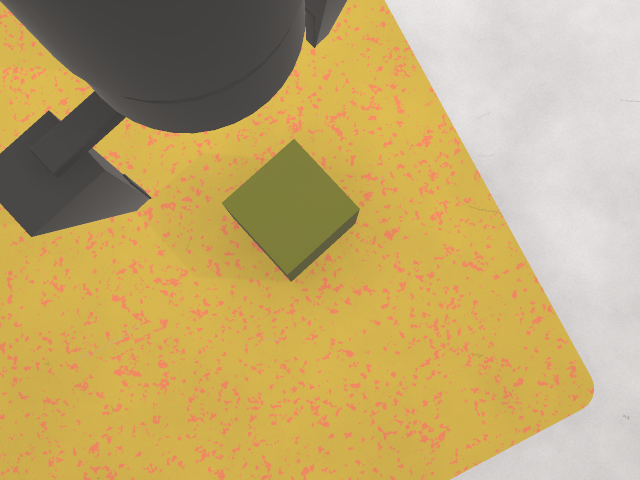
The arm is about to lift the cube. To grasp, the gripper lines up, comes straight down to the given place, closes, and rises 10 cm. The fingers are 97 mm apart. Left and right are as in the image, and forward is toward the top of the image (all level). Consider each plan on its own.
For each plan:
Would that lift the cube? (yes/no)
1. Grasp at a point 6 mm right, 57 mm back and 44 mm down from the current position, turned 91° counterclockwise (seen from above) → no
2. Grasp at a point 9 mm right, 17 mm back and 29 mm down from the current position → no
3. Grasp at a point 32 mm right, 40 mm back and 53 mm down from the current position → yes
